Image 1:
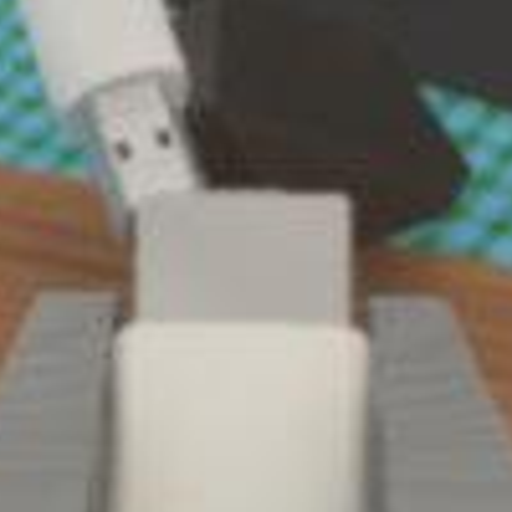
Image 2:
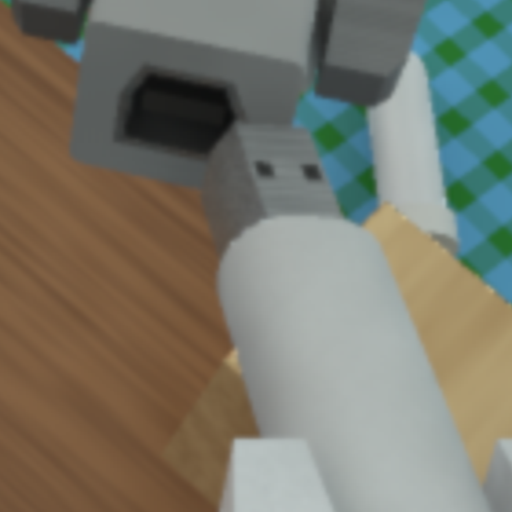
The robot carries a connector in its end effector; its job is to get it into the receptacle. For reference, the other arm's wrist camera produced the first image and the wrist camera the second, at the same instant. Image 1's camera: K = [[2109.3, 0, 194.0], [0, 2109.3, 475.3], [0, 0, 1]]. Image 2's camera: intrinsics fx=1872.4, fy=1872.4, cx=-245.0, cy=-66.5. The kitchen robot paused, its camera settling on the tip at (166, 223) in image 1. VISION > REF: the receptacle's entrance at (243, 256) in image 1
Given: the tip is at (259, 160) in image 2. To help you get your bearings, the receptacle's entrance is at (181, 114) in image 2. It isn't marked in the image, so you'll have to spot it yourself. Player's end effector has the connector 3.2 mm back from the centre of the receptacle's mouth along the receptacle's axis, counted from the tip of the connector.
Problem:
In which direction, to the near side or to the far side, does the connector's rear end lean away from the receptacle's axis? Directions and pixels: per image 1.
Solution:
Near side
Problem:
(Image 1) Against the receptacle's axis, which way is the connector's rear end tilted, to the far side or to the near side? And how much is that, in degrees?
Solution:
Near side, 8°
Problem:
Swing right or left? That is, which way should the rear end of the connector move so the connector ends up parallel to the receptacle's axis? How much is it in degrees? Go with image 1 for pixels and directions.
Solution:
Right, 19°
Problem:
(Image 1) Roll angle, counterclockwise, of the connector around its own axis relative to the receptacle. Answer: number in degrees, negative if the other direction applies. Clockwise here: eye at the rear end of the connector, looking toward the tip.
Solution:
-4
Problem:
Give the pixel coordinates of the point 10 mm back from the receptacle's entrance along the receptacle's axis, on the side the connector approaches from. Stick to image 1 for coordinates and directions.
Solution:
(245, 163)
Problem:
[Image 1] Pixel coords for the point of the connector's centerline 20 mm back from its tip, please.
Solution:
(99, 34)
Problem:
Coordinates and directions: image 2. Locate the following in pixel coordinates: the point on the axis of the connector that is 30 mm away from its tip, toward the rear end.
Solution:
(366, 461)
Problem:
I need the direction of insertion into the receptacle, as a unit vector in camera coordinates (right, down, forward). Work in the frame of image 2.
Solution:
[0.32, -0.62, 0.71]
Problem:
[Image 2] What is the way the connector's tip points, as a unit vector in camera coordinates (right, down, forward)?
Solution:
[0.00, -0.54, 0.84]
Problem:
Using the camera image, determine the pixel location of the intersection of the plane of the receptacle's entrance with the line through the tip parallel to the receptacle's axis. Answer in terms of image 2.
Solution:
(264, 131)
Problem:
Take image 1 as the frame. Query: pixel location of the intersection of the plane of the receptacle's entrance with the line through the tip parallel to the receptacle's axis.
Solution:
(165, 253)
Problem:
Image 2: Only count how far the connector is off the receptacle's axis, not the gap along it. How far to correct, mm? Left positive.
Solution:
6.5 mm
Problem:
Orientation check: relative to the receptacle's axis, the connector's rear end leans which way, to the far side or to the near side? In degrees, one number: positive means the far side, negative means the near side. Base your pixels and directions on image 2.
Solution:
-9
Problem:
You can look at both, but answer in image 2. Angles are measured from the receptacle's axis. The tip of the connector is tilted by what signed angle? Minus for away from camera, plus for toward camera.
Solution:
-9°
